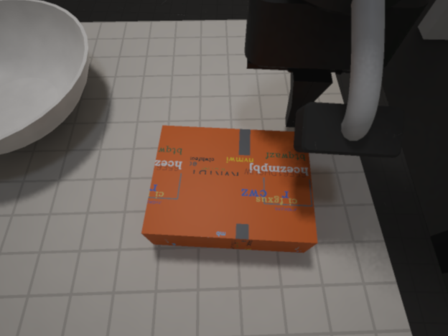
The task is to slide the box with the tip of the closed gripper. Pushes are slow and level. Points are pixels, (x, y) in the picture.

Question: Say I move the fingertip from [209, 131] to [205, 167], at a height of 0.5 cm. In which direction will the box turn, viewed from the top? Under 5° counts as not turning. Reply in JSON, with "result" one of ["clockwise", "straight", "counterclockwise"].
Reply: {"result": "counterclockwise"}

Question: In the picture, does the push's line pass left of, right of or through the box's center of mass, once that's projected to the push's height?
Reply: Left of it

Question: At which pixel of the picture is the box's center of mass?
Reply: [231, 187]
